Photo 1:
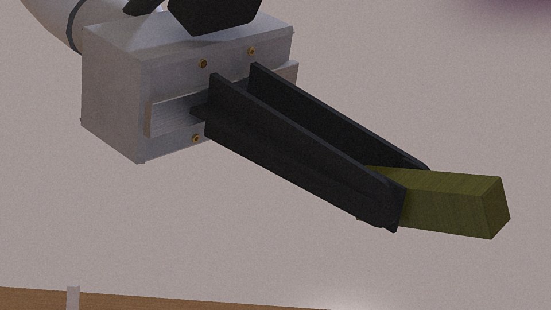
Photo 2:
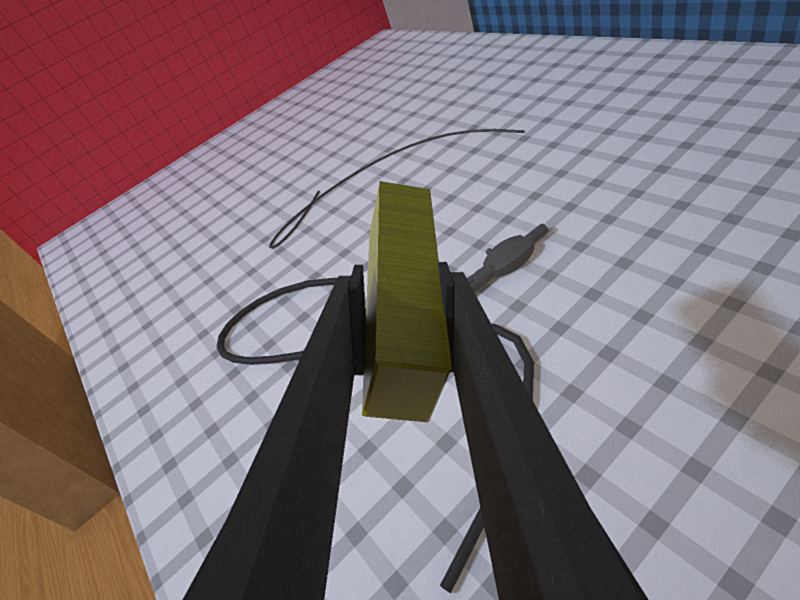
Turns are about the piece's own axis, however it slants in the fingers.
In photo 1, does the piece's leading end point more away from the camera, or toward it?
toward
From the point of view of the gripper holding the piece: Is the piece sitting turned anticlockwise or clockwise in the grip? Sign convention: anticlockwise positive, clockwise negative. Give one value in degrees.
-12
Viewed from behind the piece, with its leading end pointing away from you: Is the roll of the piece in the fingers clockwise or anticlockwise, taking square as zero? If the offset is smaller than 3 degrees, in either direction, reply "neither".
clockwise
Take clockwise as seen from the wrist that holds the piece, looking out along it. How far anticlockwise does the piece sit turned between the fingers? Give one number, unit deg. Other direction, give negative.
-12
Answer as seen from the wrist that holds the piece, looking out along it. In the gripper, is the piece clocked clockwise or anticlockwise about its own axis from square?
clockwise
